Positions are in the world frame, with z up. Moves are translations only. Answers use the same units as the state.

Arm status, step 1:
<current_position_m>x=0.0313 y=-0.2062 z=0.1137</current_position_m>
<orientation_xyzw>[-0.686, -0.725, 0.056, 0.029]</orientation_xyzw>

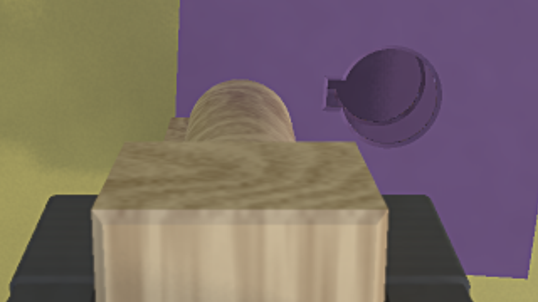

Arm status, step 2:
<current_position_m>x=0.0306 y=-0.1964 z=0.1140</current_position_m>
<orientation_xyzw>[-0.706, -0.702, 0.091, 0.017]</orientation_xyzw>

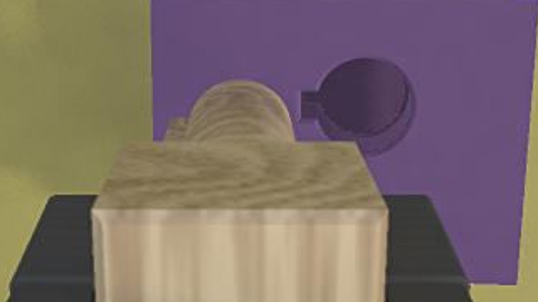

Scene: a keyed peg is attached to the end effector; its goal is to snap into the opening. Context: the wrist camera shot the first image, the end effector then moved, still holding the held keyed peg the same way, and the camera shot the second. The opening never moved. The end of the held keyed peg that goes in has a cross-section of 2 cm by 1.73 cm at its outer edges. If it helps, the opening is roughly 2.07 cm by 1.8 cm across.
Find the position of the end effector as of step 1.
x=0.0313 y=-0.2062 z=0.1137
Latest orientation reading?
[-0.706, -0.702, 0.091, 0.017]
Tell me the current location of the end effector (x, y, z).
x=0.0306 y=-0.1964 z=0.1140
